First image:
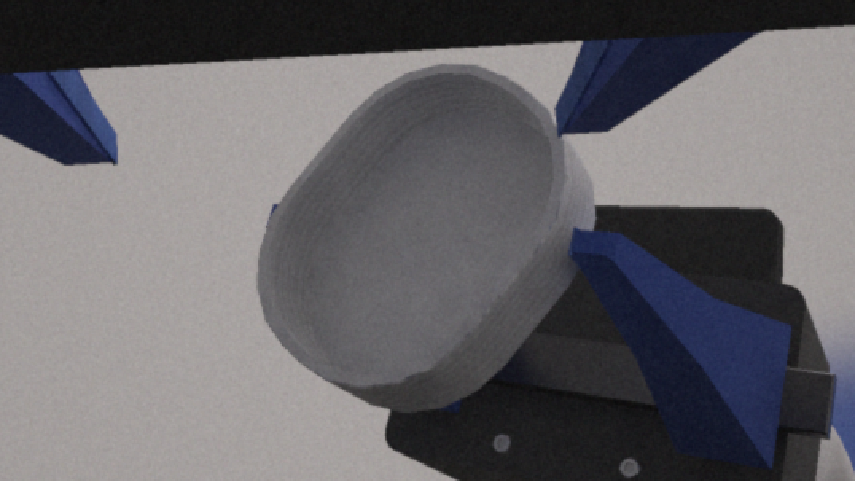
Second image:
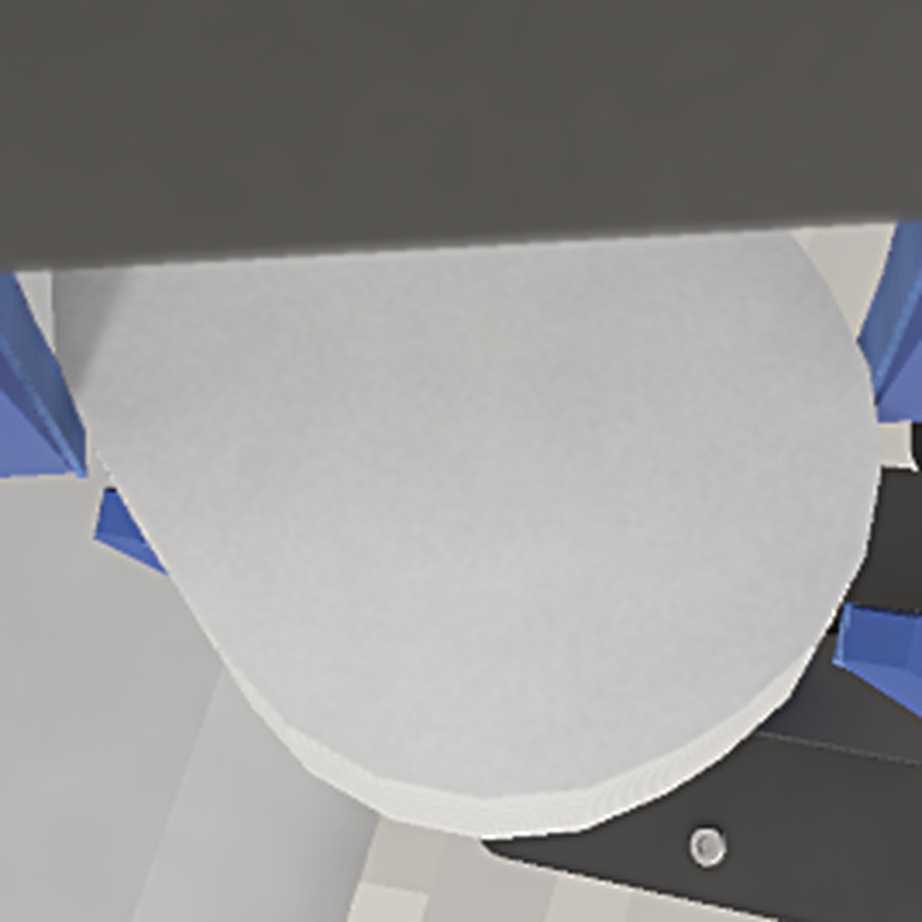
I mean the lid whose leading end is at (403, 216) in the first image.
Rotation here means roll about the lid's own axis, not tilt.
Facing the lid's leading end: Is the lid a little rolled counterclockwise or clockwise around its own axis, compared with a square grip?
clockwise
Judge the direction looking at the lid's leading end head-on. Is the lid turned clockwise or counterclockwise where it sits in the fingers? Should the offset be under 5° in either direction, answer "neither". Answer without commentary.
clockwise
